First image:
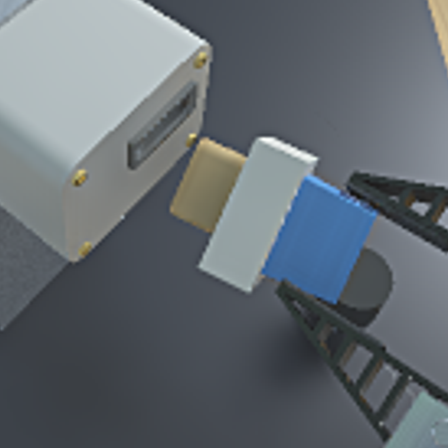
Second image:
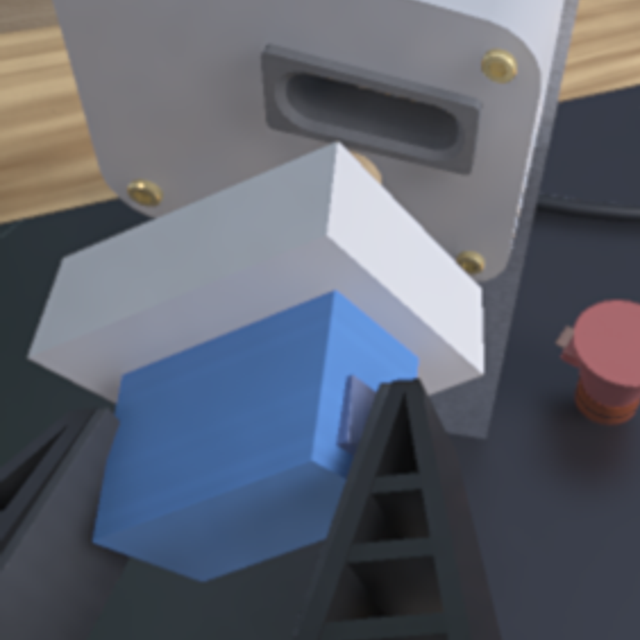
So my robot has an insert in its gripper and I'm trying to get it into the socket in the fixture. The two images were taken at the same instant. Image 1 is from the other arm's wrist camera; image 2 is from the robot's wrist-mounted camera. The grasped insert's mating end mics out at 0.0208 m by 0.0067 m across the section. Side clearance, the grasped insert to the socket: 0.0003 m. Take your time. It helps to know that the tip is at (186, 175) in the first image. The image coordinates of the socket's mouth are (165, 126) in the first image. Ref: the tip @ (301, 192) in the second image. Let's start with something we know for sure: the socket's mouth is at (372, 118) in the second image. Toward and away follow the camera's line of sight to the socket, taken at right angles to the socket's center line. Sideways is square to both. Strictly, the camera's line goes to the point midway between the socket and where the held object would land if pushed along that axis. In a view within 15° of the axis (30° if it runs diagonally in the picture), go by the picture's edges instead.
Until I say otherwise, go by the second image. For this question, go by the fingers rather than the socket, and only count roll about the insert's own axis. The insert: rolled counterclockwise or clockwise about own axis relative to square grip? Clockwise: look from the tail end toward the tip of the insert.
Counterclockwise

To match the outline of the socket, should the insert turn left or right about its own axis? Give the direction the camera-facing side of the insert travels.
Right

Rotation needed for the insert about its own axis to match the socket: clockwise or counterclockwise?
Clockwise

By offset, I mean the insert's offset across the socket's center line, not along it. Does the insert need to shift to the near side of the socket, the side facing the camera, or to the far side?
near

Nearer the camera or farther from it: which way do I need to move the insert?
Nearer the camera.

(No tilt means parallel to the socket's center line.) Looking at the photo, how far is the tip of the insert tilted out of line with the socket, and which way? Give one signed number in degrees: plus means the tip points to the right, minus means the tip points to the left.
-11°

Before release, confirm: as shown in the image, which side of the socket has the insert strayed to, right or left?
Left

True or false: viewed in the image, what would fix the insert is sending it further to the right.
True
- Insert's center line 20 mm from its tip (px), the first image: (260, 210)
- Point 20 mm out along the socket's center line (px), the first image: (229, 171)
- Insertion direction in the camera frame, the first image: [-0.76, -0.54, 0.37]
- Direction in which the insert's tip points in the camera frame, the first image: [-0.87, -0.40, 0.28]
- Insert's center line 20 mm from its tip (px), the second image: (283, 317)
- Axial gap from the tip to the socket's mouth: 11 mm
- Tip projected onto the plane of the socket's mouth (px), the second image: (328, 136)
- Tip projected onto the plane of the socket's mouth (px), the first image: (151, 150)
